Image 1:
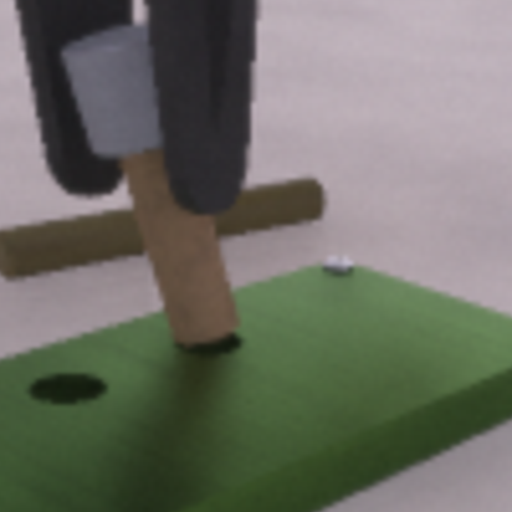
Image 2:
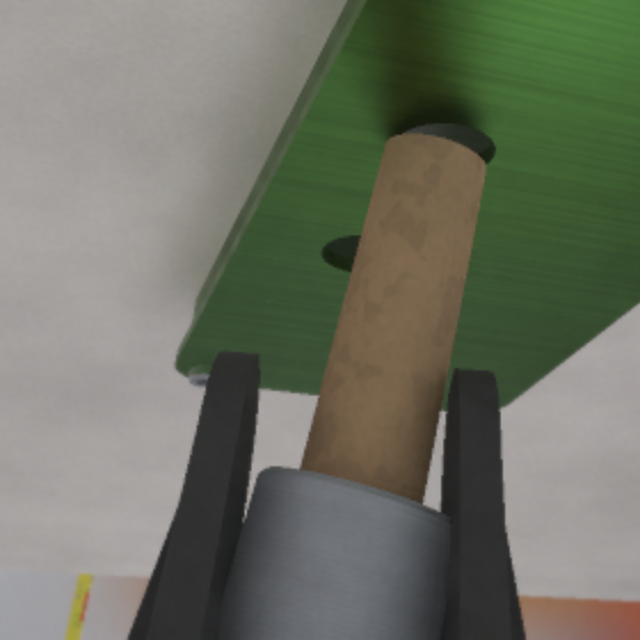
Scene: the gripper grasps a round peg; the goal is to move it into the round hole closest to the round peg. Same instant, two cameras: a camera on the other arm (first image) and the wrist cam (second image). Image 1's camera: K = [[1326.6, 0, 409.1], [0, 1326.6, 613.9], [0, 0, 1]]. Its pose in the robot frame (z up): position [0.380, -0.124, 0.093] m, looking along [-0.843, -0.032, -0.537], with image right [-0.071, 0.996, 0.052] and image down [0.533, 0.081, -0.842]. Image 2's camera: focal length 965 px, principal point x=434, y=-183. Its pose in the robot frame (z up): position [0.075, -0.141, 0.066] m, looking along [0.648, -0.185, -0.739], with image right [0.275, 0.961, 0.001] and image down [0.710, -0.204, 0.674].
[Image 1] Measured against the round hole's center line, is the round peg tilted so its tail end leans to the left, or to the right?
Left
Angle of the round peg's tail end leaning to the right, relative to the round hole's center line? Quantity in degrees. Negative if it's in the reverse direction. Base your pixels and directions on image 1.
-14
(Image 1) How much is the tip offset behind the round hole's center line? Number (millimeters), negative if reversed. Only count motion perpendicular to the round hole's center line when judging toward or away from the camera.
+1.4
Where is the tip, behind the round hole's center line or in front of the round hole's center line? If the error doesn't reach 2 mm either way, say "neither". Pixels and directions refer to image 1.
neither
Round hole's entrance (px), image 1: x=208, y=341
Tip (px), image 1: x=206, y=330
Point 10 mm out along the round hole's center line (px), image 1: x=206, y=283
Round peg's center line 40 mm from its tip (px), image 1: x=134, y=80
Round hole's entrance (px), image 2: x=443, y=150
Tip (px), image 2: x=435, y=158
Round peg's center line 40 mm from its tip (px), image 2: x=330, y=618
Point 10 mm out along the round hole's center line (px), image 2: x=444, y=239
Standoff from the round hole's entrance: 1.5 mm
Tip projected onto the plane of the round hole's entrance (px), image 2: x=435, y=145
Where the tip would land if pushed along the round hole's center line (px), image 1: x=207, y=338
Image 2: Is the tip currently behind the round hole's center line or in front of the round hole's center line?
In front
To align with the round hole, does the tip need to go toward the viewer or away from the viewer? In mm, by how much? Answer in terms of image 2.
Away, 1.1 mm
